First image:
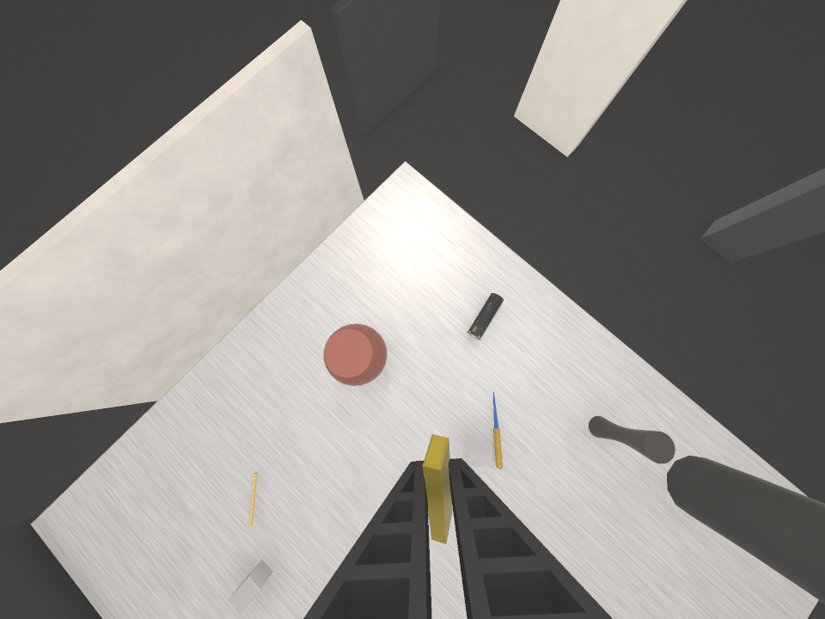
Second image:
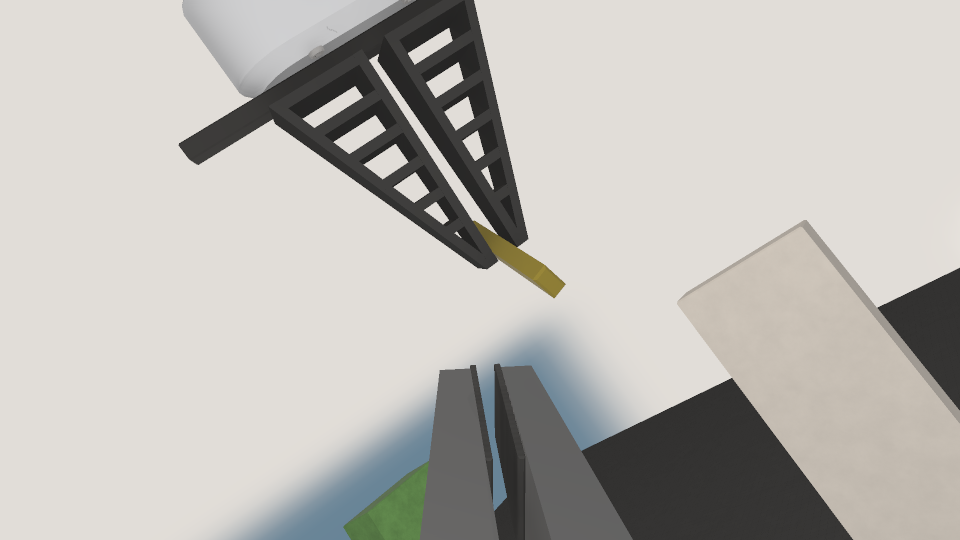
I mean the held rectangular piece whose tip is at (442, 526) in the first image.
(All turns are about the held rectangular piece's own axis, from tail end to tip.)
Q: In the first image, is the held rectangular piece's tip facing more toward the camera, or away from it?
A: Away
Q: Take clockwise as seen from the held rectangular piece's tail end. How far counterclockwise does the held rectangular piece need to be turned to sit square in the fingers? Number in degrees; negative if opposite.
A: +18.4
